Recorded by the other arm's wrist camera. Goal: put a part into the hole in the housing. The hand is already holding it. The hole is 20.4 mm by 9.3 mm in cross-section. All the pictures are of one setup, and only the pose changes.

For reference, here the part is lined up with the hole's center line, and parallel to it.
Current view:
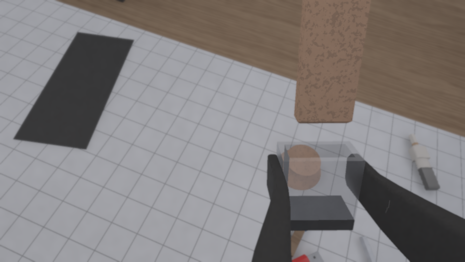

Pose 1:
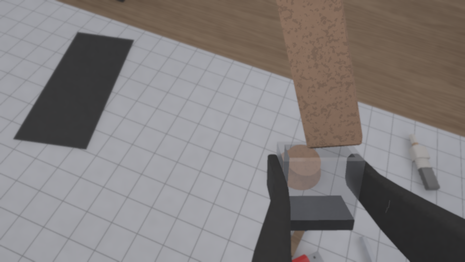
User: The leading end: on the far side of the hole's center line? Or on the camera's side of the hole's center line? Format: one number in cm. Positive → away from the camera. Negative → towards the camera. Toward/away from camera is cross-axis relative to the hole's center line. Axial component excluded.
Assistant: 0.16

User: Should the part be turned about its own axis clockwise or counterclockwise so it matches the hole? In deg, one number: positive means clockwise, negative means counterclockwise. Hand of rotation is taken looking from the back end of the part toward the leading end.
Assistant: -24

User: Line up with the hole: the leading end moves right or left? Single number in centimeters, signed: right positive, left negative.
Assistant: -0.47

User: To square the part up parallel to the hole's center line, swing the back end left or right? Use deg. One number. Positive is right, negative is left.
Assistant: 15
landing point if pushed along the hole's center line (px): (334, 150)

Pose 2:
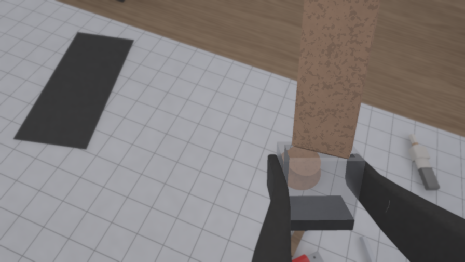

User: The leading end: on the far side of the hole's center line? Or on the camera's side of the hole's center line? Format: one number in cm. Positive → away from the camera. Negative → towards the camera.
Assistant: -0.71

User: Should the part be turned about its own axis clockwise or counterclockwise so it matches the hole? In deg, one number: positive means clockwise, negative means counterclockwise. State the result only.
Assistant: -28

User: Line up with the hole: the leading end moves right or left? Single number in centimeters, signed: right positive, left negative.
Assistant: -0.07

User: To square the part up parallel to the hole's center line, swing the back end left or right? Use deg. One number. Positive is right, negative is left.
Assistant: -1
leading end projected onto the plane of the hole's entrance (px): (319, 161)

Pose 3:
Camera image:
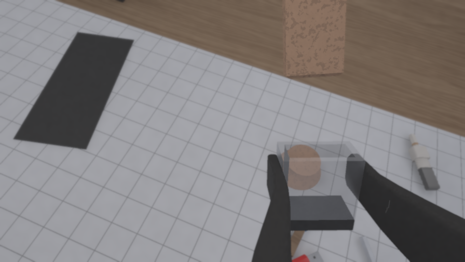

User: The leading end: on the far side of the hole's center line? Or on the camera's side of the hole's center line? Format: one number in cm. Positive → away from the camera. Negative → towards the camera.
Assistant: 0.11

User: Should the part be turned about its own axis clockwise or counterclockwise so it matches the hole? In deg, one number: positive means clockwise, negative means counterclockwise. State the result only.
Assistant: 0

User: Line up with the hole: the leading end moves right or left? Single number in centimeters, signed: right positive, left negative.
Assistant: 0.41

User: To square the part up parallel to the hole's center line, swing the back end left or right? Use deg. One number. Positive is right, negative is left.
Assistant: 5
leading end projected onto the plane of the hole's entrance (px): (305, 147)

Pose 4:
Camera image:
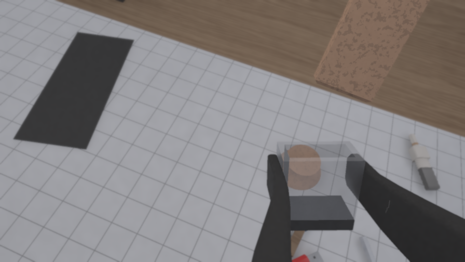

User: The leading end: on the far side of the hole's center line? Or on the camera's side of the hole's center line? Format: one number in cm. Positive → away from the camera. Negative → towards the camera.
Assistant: -0.34

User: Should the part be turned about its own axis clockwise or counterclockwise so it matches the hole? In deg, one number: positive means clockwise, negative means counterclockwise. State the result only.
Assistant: -9

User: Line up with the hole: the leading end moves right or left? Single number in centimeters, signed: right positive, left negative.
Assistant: -0.41

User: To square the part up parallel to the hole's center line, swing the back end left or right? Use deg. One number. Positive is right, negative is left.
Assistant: -19
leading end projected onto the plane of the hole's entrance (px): (331, 157)

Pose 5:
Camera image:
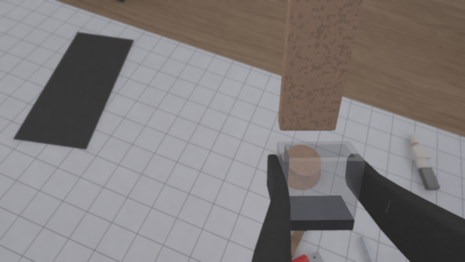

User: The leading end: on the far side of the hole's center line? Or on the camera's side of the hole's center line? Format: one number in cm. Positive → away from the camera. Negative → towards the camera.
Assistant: -0.29

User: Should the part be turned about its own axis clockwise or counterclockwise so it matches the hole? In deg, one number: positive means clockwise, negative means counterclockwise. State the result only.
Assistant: -2

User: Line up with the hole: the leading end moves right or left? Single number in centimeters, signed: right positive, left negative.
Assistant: 0.47

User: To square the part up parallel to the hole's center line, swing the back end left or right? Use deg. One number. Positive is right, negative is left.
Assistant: -3
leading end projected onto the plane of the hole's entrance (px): (303, 152)

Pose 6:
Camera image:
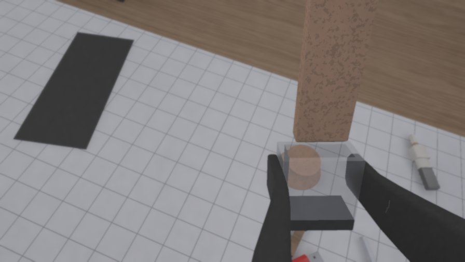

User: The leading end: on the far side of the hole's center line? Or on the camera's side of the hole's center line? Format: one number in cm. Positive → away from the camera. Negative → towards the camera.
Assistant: 0.20

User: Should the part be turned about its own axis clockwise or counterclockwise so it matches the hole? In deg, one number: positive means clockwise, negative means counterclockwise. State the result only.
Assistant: 0

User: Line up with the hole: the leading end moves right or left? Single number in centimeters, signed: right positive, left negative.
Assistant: 0.02

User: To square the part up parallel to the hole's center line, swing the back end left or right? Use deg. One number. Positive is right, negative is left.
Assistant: -2
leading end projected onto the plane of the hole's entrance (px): (318, 147)

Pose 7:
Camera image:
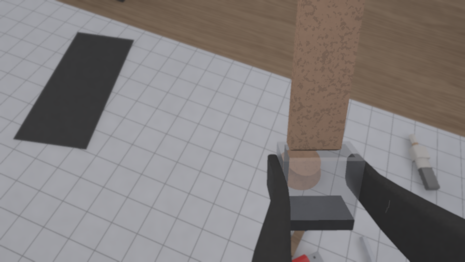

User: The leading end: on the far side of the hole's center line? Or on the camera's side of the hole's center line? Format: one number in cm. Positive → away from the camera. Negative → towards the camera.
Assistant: 0.09

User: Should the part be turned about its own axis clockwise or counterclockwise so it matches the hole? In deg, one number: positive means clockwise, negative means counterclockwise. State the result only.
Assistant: 1

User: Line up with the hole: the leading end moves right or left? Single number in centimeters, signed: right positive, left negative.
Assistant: 0.19

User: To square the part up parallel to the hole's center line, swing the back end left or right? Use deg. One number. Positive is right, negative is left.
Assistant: -1
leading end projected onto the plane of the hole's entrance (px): (312, 148)
